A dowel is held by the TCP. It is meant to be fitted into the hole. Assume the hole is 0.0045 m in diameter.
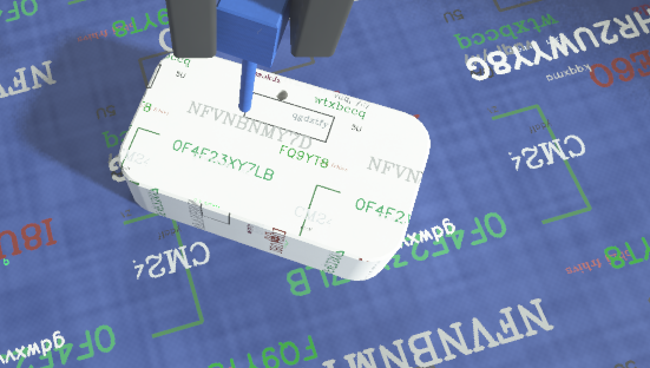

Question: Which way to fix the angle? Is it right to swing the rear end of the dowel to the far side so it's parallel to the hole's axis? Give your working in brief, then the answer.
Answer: Tip at (244,107)
50 mm back along its center line: (252,30)
If it were straight, that would be at (245,11)
The difference has a component of 18.2 px to the near side
At about 3.47 px/mm, that's 18.2 / 3.47 = 5.2 mm
Its rear end leans asin(5.2 / 50) = 6° that way, so its tip points to the far side
=> yes
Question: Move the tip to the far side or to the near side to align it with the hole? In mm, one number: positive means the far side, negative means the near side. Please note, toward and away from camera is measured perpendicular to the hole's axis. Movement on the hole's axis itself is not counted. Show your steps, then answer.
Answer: Tip at (244,107), hole at (282,94)
Gap along the axis ≈ 31.7 mm
Pushed straight in, it lands at (244,148)
Its miss has a component of 55.3 px to the near side
Scale that way ≈ 2.45 px/mm
Offset = 55.3 / 2.45 = 22.6 mm
=> +22.6
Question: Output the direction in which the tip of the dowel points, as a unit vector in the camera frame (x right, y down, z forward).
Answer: [0.02, 0.23, 0.97]
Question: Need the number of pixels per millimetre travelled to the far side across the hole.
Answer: 2.4
